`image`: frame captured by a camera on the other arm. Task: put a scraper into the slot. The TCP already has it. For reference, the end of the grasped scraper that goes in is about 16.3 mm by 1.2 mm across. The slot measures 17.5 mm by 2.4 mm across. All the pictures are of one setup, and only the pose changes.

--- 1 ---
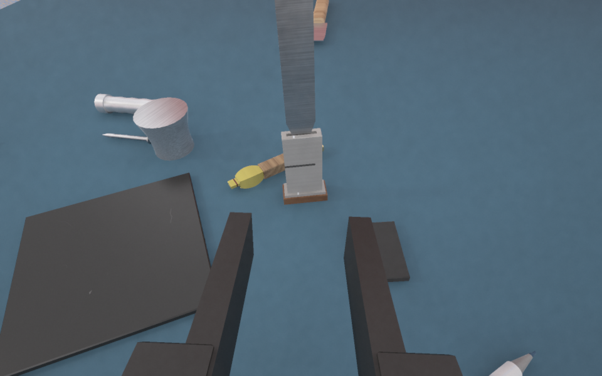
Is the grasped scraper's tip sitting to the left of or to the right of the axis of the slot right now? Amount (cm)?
0.00 cm
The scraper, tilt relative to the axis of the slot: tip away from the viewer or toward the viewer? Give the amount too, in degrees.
0 degrees
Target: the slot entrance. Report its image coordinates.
(301, 133)

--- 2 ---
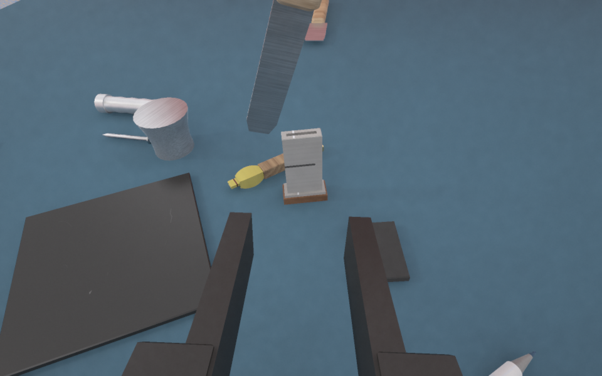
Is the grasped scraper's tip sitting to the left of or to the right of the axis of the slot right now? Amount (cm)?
2.36 cm left
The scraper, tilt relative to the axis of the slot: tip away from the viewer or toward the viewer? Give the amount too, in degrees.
10 degrees away
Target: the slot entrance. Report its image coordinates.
(301, 133)

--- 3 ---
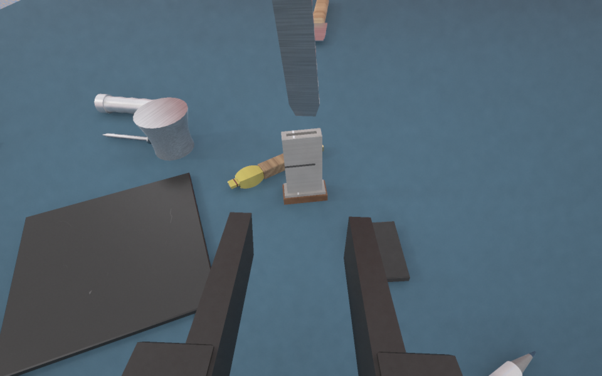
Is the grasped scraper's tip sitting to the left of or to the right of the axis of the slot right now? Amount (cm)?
0.29 cm right
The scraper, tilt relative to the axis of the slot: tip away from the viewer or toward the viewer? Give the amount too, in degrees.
7 degrees away
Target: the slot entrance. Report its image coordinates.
(301, 133)

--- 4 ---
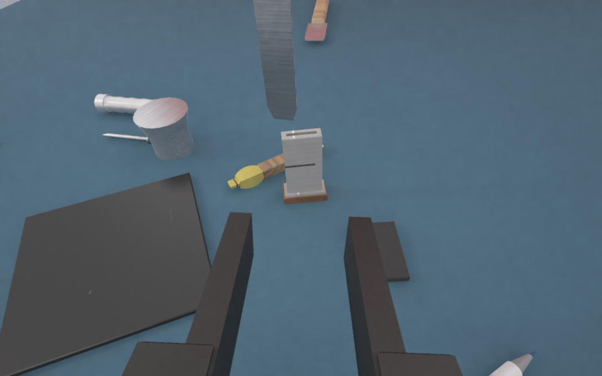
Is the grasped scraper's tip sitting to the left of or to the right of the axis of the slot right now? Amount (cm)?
0.93 cm left
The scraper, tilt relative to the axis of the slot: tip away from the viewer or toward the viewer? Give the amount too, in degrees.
0 degrees
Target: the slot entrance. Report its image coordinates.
(301, 133)
